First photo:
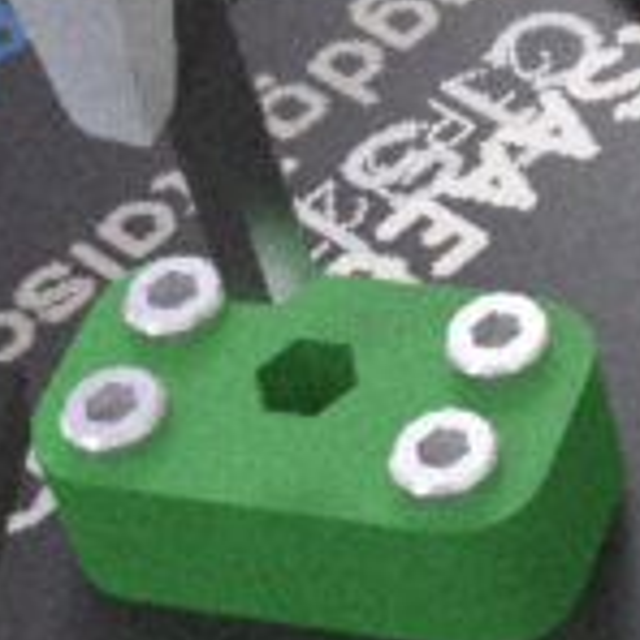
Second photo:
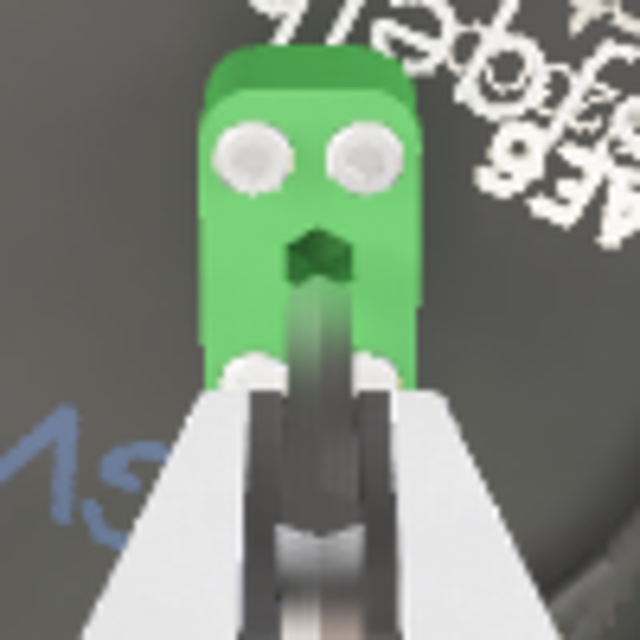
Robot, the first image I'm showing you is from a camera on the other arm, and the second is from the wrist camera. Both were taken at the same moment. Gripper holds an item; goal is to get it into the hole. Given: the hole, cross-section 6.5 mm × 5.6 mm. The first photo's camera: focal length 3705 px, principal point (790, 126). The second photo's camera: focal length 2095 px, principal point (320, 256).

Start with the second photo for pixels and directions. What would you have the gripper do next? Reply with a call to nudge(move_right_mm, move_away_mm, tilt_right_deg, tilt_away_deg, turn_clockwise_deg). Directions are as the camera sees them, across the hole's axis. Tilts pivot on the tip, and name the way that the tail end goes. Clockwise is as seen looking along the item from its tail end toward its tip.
nudge(0.0, 0.1, 0, 0, 0)

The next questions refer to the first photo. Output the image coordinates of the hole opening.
(306, 377)

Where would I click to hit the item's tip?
(269, 275)

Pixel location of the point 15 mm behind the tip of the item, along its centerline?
(203, 81)

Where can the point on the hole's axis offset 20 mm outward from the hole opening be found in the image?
(220, 129)

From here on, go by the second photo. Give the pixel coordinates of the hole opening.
(319, 263)

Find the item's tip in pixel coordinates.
(319, 306)

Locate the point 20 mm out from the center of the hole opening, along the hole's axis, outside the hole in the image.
(319, 375)

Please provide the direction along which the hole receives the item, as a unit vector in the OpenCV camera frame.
[0.00, -0.41, 0.91]

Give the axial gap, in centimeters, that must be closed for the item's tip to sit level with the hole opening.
0.85 cm

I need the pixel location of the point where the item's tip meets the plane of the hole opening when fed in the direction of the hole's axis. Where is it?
(319, 261)

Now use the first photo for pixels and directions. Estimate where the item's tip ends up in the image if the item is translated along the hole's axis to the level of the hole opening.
(304, 377)

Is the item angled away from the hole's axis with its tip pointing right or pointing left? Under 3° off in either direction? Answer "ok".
ok

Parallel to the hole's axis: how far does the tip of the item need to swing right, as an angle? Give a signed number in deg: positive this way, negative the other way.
+0.2
